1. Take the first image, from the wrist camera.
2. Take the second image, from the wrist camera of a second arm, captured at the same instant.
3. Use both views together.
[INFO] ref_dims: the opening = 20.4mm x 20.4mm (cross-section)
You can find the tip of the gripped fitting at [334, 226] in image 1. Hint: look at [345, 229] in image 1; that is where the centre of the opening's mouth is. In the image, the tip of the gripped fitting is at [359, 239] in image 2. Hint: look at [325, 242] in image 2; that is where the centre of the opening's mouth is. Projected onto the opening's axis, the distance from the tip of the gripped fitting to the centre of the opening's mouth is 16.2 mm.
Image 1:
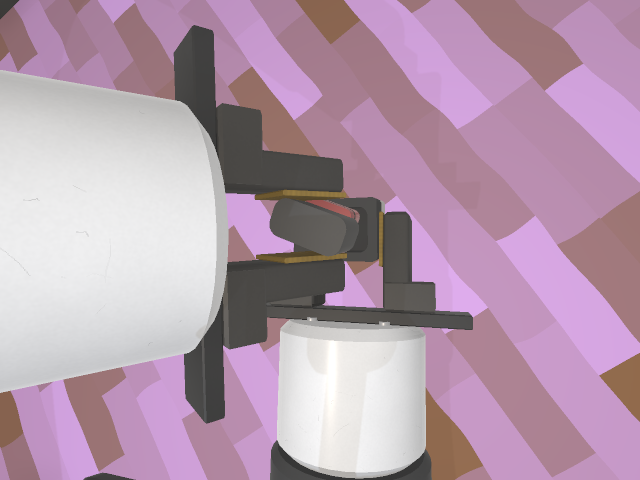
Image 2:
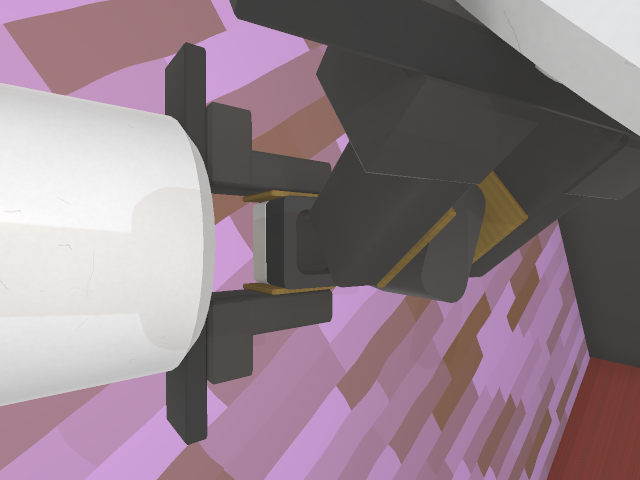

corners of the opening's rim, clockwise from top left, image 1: [323, 208], [367, 206], [368, 252], [324, 252]
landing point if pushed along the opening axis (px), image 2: [330, 239]
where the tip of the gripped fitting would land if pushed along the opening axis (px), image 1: [343, 225]
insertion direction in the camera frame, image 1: [0.30, -0.04, 0.95]
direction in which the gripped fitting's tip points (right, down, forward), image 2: [-0.49, 0.01, 0.87]
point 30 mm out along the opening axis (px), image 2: [385, 241]
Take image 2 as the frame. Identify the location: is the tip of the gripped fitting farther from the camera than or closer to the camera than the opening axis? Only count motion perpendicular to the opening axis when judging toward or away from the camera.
farther
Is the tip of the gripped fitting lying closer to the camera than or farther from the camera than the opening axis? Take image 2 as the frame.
farther
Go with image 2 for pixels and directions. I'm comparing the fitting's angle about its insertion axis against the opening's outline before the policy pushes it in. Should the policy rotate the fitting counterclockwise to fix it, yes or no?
Yes.
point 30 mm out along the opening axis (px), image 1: [326, 231]
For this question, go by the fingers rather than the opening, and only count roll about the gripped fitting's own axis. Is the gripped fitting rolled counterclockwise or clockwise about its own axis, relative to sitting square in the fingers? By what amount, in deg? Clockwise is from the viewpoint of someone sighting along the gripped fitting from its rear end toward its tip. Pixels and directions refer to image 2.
21° clockwise
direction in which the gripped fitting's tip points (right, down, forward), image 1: [0.30, -0.04, 0.95]
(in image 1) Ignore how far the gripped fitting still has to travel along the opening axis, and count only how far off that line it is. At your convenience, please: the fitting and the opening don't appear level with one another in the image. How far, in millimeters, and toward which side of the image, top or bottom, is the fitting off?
Toward the top, 2 mm
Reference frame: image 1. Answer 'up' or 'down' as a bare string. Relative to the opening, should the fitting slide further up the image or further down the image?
down
